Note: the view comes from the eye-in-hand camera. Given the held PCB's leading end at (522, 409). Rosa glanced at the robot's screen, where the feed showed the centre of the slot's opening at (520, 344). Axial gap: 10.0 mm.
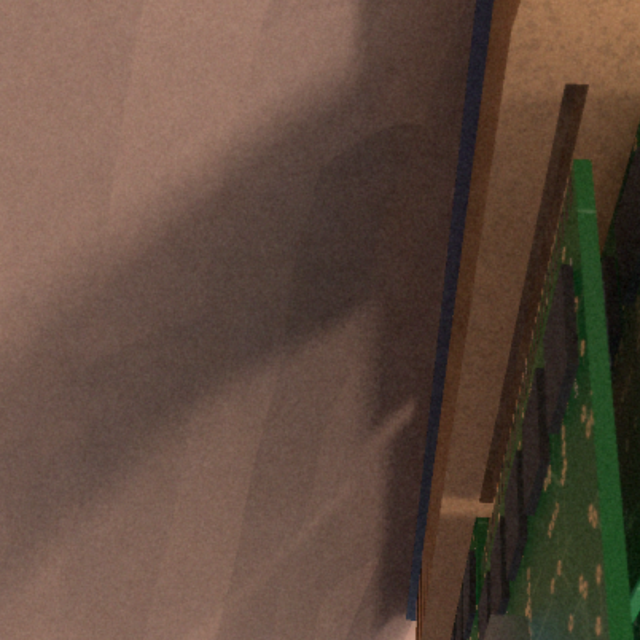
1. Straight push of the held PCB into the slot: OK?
Yes. It's lined up and straight, so guide it straight in.
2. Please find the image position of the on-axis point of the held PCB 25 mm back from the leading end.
(528, 596)
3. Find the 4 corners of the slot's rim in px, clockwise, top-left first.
(563, 91), (587, 93), (494, 500), (479, 499)
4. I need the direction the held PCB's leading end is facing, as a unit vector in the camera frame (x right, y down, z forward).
[0.04, -0.86, 0.51]
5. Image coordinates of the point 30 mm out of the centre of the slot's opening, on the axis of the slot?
(526, 555)
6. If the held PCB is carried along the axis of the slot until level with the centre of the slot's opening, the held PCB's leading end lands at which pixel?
(520, 344)
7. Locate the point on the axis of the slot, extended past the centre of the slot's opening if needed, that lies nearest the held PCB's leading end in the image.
(522, 409)
